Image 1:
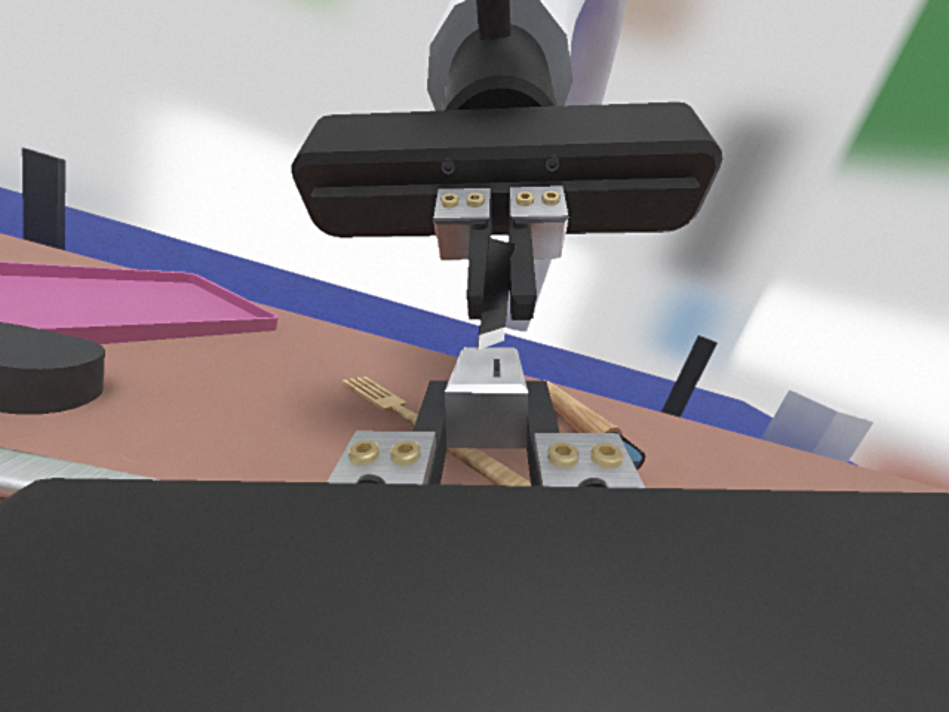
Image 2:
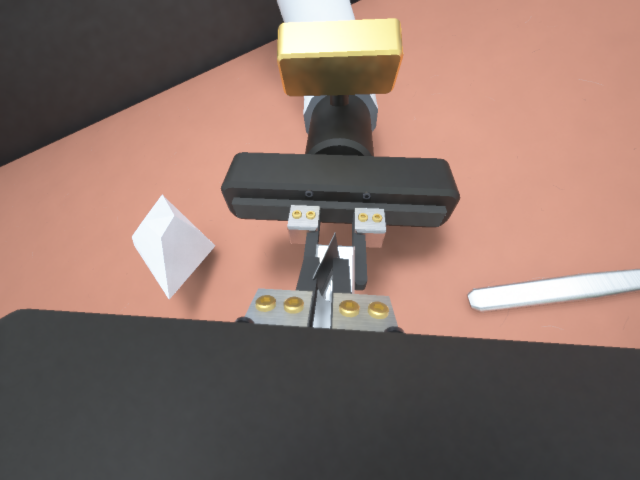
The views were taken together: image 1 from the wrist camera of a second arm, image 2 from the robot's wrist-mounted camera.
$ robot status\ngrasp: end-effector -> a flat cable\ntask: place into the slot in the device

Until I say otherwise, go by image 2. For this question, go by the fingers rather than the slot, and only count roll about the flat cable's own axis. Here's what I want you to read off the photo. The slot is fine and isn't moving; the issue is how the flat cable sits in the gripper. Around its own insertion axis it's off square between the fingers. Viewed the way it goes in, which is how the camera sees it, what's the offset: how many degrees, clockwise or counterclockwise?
21 degrees clockwise
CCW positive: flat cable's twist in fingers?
-21°
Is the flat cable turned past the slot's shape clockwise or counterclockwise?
clockwise
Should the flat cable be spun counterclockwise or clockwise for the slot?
Counterclockwise
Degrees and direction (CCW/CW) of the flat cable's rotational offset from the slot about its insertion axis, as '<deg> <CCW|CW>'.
21 CW
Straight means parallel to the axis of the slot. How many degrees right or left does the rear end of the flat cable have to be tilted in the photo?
6° right.
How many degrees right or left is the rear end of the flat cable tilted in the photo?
6° left.
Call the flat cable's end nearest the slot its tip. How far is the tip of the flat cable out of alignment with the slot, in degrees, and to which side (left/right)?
6 degrees, right
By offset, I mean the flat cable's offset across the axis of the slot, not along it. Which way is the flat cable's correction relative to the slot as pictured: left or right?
Left
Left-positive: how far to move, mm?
1.6 mm
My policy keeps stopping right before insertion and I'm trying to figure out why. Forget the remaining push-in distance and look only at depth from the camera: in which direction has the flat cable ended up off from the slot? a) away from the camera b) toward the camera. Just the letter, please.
b
